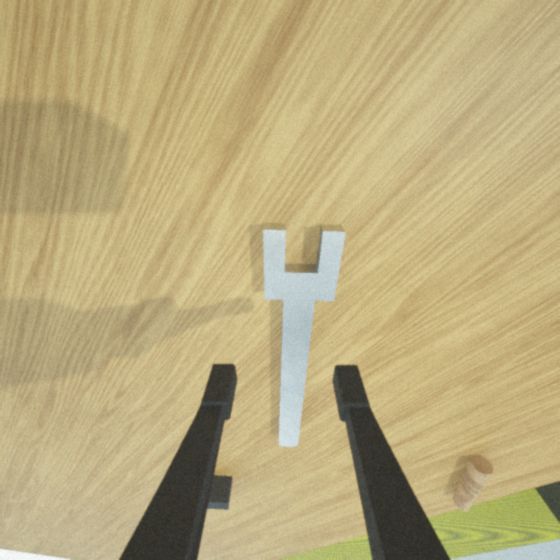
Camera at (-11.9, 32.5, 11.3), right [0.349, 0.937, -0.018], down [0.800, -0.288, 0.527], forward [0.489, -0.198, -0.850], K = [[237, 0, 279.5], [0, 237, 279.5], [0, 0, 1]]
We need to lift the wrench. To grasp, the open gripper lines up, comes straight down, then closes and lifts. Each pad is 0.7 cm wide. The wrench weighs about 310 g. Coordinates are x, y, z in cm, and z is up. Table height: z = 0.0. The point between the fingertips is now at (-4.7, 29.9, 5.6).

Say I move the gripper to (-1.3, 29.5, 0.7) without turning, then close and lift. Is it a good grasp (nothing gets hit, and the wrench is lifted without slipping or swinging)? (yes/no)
yes

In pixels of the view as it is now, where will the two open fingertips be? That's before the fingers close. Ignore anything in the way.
(268, 339) and (326, 339)

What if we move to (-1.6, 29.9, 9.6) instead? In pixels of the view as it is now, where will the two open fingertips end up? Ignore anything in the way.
(260, 549) and (381, 552)

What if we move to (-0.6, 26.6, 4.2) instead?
(218, 409) and (285, 410)
